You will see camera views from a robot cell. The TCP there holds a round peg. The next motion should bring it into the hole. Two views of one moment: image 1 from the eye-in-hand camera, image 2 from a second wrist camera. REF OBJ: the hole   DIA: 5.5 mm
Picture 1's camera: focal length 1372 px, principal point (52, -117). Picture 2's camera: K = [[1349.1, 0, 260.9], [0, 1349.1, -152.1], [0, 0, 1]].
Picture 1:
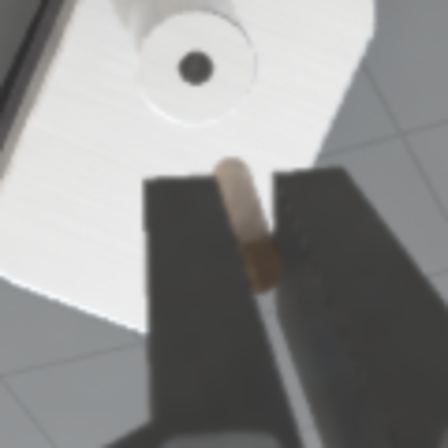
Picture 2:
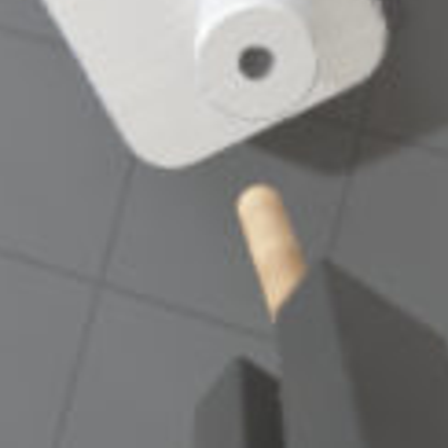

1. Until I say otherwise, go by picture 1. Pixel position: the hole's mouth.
(196, 68)
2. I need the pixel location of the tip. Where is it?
(231, 176)
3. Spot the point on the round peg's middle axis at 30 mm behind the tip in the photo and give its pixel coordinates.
(247, 240)
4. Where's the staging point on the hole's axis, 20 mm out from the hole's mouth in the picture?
(210, 112)
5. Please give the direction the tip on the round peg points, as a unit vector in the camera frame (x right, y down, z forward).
[0.08, 0.01, 1.00]
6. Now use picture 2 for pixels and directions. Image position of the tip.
(259, 205)
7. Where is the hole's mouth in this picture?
(256, 63)
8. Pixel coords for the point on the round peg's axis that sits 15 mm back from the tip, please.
(285, 279)
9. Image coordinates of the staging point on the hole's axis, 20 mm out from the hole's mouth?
(255, 116)
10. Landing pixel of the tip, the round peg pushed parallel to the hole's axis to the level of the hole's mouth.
(260, 65)
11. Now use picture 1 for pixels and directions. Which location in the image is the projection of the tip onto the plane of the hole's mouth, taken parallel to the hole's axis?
(195, 63)
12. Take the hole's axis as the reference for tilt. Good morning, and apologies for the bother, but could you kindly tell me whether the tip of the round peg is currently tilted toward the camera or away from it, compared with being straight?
Away
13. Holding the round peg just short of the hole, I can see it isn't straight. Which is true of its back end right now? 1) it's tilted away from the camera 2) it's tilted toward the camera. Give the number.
2
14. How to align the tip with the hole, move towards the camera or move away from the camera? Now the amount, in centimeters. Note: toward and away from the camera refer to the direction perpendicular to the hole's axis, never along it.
Away, 0.07 cm
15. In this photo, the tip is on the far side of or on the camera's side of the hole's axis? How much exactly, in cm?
Camera's side, 0.07 cm
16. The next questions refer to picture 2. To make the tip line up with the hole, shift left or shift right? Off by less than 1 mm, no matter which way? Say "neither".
neither
